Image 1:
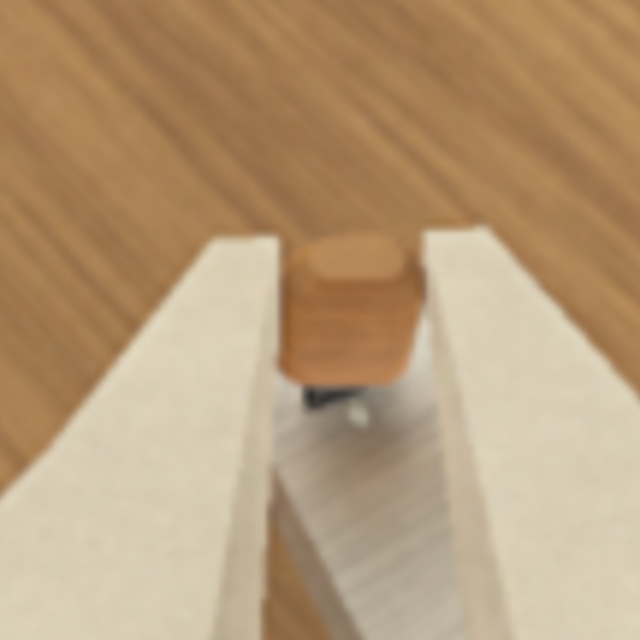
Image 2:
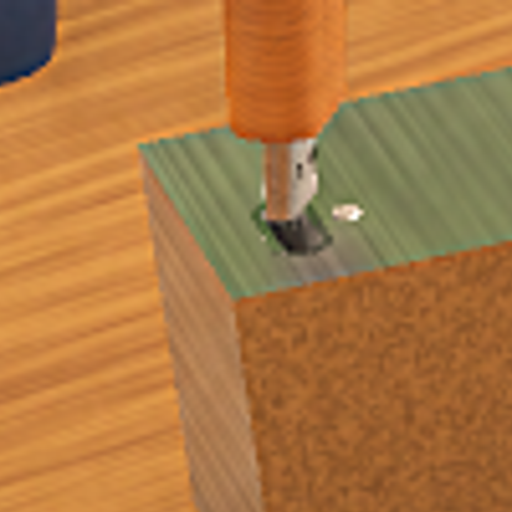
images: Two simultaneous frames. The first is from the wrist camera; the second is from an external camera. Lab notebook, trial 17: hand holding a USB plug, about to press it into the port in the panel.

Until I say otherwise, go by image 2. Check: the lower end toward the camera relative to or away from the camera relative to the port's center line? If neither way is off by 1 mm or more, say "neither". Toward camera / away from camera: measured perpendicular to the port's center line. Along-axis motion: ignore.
neither
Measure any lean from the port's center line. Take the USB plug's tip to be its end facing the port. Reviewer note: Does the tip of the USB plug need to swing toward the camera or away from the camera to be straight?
The tip needs to swing 5° away from the camera.
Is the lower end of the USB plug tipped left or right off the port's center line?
Left
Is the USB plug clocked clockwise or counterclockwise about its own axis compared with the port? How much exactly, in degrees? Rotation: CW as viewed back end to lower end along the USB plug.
27° clockwise
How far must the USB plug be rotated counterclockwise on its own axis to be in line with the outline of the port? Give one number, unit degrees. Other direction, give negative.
27
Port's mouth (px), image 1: [338, 381]
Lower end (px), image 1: [338, 376]
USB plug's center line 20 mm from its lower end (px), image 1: [350, 307]
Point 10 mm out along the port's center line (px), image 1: [332, 342]
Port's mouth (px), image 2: [291, 227]
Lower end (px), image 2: [291, 206]
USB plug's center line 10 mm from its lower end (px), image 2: [286, 74]
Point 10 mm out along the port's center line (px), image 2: [273, 101]
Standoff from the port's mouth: 2 mm
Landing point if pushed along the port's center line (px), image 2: [294, 226]
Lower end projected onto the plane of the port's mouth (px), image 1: [339, 383]
